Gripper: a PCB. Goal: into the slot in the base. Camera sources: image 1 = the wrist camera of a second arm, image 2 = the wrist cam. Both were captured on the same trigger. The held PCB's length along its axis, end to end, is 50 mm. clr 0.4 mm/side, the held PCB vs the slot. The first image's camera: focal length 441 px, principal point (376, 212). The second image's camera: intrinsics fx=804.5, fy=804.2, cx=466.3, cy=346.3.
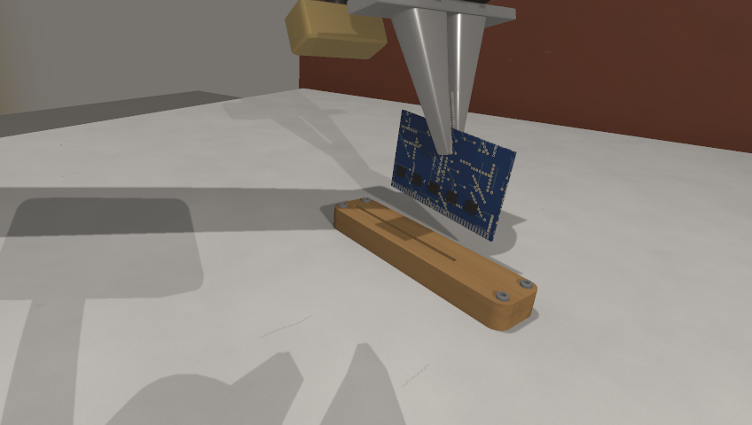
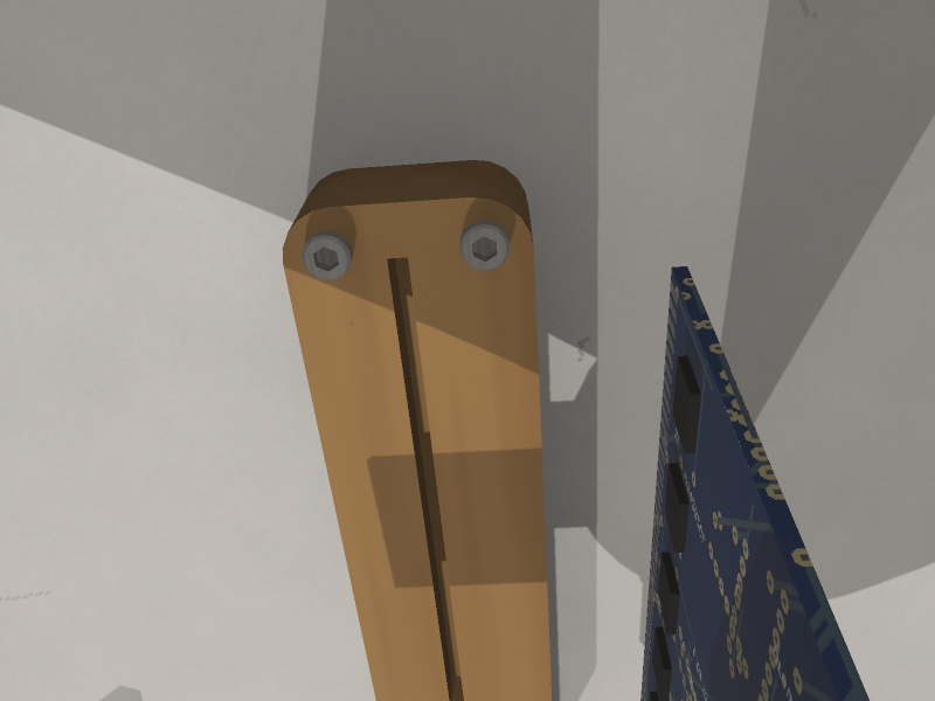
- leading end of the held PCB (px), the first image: (436, 210)
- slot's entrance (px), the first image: (398, 229)
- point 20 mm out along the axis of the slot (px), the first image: (402, 195)
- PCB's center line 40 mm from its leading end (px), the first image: (449, 145)
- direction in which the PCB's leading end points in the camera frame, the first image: [-0.12, 0.89, 0.44]
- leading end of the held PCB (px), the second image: (658, 533)
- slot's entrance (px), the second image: (433, 524)
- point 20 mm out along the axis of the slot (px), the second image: (423, 641)
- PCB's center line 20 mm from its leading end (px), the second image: (689, 668)
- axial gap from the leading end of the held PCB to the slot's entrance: 5 mm
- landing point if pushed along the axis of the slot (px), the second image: (652, 509)
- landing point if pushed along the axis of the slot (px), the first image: (435, 217)

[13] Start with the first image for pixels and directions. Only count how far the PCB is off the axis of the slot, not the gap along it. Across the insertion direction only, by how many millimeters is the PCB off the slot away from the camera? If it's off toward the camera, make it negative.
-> +23 mm

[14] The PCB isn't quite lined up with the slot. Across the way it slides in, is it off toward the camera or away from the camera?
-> away

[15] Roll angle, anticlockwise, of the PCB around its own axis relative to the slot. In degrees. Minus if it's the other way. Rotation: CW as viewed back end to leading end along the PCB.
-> 0

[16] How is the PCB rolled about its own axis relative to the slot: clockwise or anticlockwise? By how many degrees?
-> 0°

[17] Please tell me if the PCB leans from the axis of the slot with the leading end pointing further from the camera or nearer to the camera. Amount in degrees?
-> further, 3°

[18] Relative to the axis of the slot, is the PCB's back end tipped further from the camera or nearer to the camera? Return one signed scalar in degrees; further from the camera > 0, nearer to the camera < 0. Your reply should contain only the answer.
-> -3
